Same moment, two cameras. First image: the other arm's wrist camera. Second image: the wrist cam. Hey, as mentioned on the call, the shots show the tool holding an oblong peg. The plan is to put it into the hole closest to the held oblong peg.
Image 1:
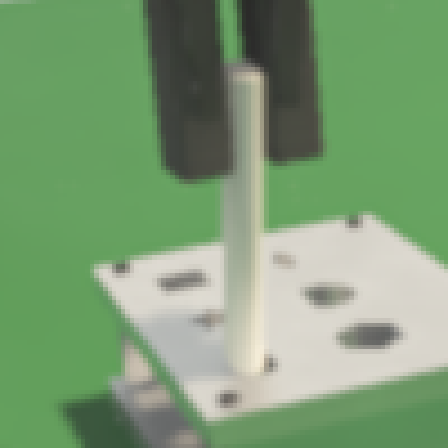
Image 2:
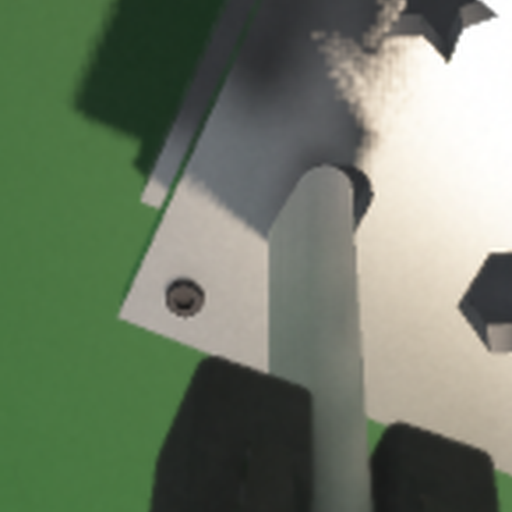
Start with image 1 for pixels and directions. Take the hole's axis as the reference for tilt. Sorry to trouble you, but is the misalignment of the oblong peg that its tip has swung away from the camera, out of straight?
Yes

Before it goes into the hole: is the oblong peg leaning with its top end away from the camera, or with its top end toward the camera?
toward

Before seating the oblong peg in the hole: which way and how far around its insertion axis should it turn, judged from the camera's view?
counterclockwise 3.4°

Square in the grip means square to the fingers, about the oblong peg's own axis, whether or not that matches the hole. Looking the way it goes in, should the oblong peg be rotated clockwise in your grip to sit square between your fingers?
No

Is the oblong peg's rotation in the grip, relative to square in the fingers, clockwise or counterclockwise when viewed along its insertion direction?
Clockwise

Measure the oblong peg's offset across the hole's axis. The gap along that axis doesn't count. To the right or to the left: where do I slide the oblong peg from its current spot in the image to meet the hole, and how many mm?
To the right, 2.1 mm

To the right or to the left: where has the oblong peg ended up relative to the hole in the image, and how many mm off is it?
To the left, 2.1 mm

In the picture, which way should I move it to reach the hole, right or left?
right

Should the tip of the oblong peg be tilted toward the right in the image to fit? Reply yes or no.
yes

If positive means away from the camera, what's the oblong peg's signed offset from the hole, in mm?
-0.6 mm
